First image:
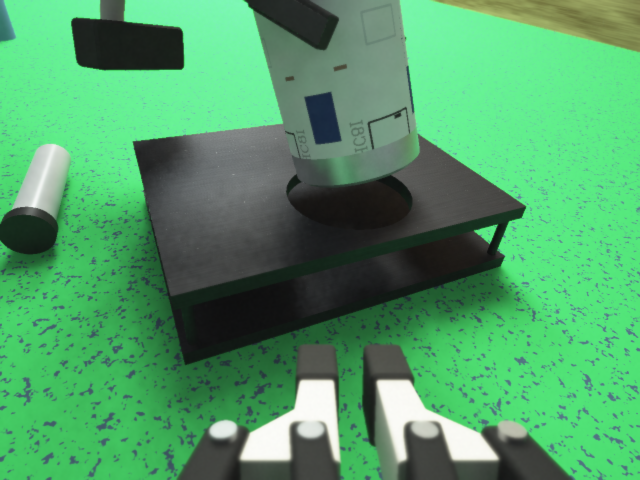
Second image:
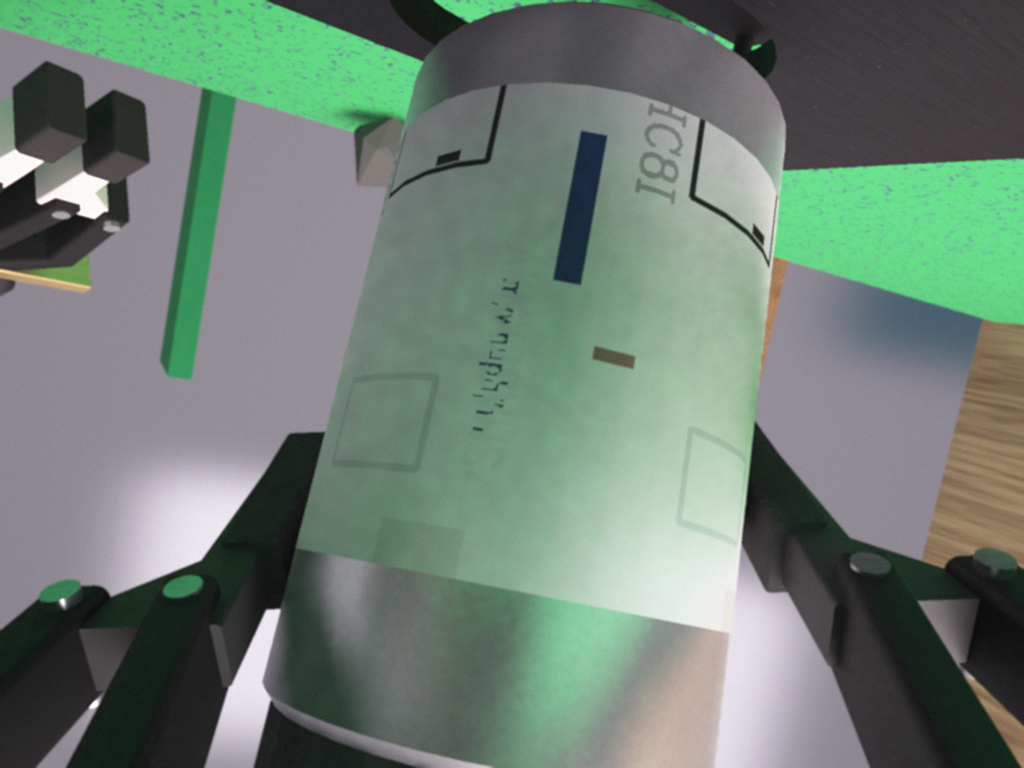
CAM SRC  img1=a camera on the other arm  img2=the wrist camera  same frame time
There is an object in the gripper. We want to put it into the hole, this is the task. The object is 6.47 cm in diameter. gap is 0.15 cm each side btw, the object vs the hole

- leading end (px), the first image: [357, 164]
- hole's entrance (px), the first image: [349, 192]
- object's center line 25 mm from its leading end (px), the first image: [348, 117]
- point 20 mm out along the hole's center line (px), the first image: [353, 158]
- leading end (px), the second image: [595, 128]
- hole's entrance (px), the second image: [578, 39]
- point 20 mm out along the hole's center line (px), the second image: [555, 153]
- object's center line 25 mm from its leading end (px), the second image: [571, 256]
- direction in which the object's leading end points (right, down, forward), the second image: [0.19, -0.95, 0.25]
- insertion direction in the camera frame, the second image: [0.19, -0.98, -0.09]
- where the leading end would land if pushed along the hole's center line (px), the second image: [611, 46]
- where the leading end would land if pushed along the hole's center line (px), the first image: [354, 187]

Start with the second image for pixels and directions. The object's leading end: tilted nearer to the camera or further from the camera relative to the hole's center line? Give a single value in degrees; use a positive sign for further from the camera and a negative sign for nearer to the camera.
20

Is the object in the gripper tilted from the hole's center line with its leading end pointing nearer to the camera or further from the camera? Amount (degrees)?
further, 20°

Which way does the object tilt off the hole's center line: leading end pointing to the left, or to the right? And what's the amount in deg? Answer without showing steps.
left, 1°

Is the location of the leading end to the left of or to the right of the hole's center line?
right
